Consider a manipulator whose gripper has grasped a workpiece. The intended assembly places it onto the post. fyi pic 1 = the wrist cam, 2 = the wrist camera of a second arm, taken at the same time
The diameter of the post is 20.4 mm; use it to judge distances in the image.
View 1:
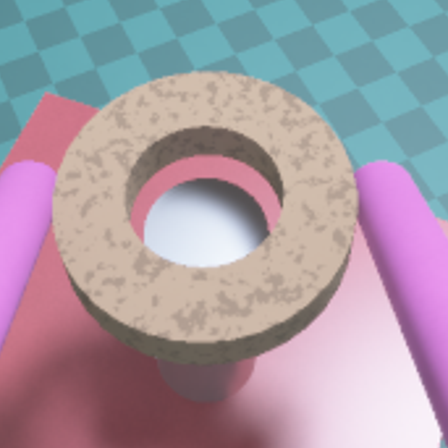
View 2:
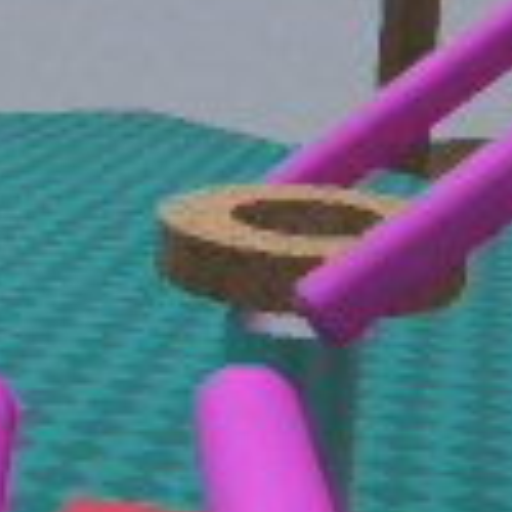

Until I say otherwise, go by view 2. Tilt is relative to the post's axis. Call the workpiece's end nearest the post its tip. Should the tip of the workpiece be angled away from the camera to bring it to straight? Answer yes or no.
no
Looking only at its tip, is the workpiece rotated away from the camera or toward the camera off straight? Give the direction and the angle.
Away from the camera, 2°
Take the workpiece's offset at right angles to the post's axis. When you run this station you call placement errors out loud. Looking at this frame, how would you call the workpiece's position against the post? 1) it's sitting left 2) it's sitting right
2
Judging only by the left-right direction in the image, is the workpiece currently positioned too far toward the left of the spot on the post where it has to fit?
No
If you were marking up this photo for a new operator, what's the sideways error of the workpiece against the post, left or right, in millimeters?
Right, 1.5 mm
